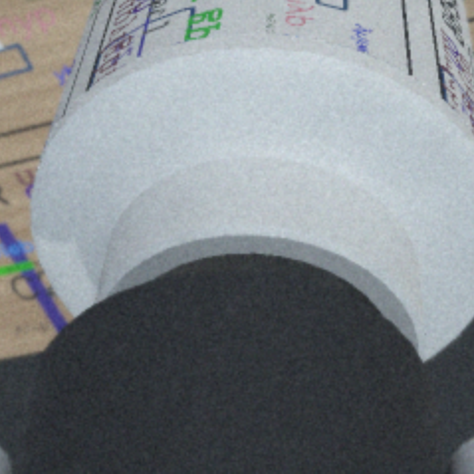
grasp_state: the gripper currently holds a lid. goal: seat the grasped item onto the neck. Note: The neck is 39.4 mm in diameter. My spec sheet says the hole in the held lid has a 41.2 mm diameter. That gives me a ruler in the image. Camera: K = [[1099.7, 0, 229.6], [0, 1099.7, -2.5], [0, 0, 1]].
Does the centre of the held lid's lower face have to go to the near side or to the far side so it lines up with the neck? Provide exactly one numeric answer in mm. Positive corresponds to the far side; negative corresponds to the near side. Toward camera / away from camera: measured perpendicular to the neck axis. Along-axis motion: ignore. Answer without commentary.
-1
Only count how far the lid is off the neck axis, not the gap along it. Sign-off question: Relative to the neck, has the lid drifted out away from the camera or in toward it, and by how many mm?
Out away from the camera, 1 mm
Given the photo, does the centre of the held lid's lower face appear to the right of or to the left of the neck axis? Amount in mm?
2 mm left
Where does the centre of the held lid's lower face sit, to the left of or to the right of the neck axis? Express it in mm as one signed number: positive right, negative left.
-2
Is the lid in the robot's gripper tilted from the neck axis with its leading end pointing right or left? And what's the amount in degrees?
4° left
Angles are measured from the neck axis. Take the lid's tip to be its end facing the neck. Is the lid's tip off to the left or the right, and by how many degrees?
The left, 4°
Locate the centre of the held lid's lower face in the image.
(230, 411)
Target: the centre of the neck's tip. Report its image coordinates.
(255, 353)
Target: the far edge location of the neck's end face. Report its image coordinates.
(246, 453)
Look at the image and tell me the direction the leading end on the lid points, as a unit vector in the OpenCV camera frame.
[0.00, -0.53, 0.84]
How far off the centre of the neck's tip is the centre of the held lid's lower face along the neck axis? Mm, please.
7 mm
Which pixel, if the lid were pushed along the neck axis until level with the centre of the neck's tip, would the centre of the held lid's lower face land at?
(235, 359)
